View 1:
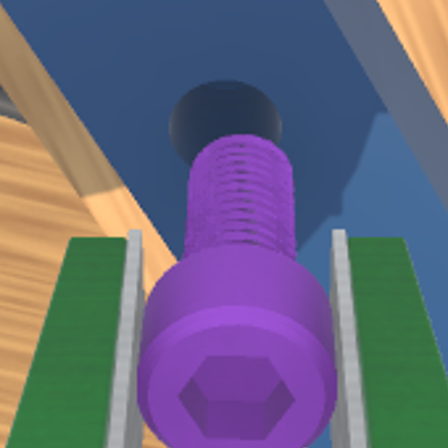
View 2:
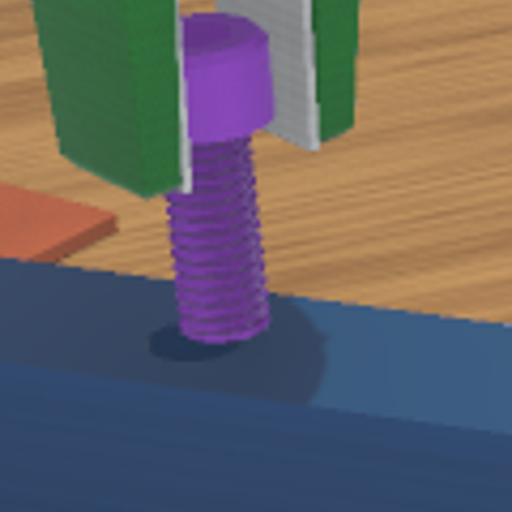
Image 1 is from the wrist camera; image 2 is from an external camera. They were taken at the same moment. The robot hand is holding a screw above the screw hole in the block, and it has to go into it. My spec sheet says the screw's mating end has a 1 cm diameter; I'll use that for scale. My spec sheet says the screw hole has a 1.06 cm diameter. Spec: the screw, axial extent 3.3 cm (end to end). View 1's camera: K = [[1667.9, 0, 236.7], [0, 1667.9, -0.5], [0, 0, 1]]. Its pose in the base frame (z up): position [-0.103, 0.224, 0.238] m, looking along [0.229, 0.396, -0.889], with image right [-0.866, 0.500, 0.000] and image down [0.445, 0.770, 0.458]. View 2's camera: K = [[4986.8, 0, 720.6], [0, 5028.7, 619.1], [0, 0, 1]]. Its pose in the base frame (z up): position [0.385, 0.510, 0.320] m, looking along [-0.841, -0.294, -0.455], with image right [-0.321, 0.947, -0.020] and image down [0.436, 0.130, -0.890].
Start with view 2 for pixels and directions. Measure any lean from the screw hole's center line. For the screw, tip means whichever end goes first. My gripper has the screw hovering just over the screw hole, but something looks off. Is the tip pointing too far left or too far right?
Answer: Too far right.
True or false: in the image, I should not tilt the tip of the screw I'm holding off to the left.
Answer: False
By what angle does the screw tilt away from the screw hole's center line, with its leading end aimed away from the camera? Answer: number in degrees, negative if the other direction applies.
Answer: -2
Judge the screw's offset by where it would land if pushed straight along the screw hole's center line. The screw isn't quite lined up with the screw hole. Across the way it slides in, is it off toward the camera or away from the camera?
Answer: toward
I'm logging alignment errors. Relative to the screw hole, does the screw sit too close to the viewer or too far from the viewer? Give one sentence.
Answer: It sits too close to the viewer.
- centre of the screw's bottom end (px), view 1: [241, 177]
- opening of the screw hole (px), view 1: [225, 129]
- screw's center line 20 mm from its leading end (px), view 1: [238, 301]
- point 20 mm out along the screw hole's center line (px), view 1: [223, 255]
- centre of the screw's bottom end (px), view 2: [225, 326]
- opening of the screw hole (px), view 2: [194, 340]
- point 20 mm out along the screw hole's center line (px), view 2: [181, 166]
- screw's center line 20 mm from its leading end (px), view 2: [205, 149]
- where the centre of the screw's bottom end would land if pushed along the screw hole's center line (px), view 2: [227, 347]
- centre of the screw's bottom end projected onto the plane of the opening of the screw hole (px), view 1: [241, 163]
